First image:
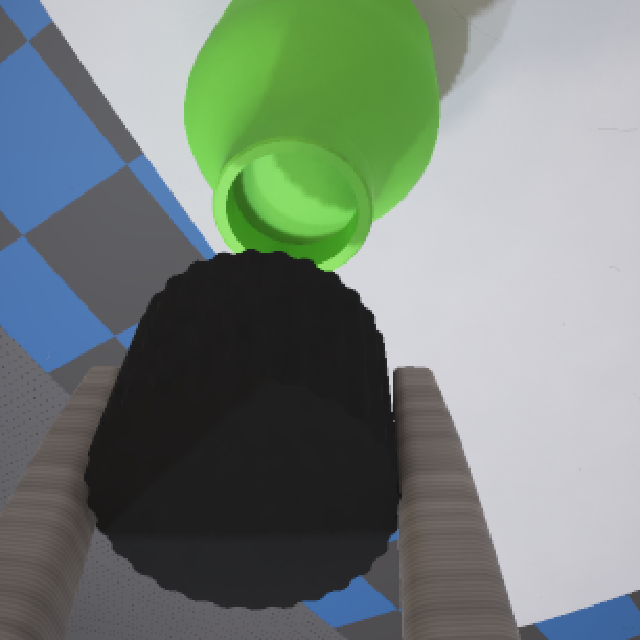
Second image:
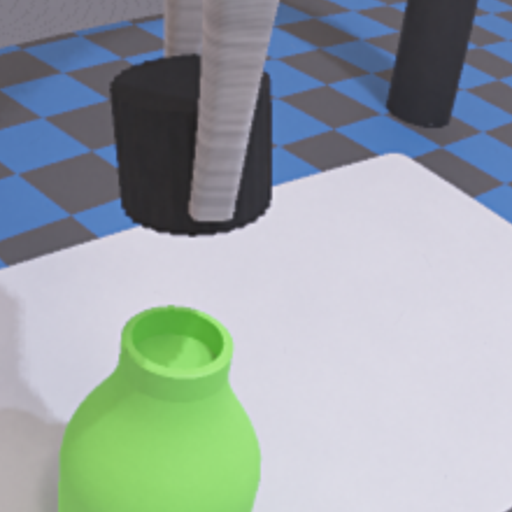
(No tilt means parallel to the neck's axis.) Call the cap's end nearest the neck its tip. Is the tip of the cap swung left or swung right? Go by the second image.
It's swung right.
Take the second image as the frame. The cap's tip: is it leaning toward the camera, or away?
toward
